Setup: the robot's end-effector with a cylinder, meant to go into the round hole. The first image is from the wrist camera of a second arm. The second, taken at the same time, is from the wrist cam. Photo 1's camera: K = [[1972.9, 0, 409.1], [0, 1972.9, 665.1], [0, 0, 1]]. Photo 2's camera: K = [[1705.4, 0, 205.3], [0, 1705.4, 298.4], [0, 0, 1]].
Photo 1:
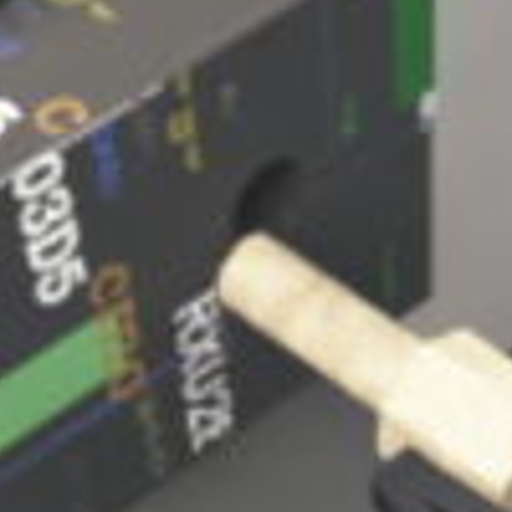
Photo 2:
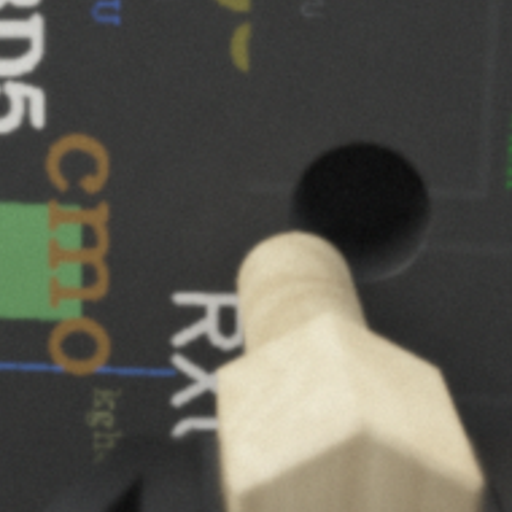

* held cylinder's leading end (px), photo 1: [244, 268]
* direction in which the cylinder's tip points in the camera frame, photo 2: [-0.03, -0.36, 0.93]
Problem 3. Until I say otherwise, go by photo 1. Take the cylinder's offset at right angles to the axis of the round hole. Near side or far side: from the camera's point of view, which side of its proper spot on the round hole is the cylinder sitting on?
Far side
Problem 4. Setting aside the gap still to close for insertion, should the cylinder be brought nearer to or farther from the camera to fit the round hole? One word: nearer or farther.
nearer
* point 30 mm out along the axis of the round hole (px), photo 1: [449, 343]
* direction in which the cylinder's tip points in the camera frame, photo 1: [-0.77, -0.57, 0.28]
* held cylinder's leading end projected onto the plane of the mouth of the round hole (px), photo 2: [294, 283]
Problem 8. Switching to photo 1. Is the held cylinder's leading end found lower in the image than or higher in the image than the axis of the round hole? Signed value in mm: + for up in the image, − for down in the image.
-8
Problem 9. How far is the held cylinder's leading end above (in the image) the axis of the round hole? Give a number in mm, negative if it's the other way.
-8
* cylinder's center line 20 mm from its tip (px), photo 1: [375, 359]
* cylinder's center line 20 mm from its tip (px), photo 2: [316, 385]
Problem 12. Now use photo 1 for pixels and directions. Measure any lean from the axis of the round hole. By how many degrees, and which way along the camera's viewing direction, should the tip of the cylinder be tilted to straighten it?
8° away from the camera
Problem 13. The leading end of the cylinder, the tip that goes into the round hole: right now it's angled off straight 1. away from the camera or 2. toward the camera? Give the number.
2
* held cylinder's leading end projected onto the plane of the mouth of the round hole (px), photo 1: [240, 264]
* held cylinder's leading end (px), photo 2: [294, 286]
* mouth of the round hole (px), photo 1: [270, 203]
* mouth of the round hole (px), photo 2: [360, 212]
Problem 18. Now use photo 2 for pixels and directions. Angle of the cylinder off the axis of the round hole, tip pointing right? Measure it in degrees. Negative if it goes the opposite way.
-7
